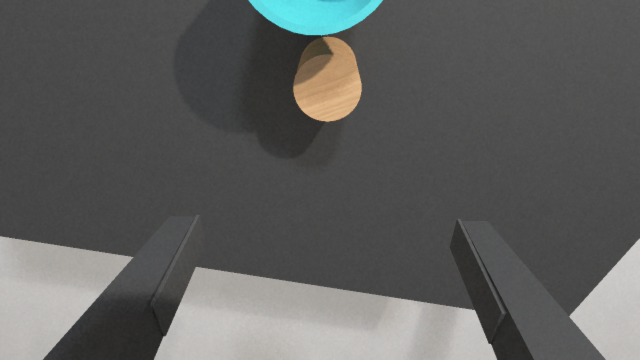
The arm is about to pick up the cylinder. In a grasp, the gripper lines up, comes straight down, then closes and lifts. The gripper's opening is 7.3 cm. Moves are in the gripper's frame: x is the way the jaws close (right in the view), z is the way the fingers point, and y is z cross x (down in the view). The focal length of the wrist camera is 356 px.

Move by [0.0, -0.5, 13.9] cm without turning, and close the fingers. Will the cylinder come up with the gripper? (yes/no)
yes

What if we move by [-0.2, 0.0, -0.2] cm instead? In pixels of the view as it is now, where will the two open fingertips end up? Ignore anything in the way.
[195, 233] and [449, 238]

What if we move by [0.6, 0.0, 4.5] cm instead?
[252, 156] and [436, 158]

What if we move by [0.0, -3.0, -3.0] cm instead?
[121, 210] and [538, 217]

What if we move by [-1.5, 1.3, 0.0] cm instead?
[162, 260] and [395, 264]
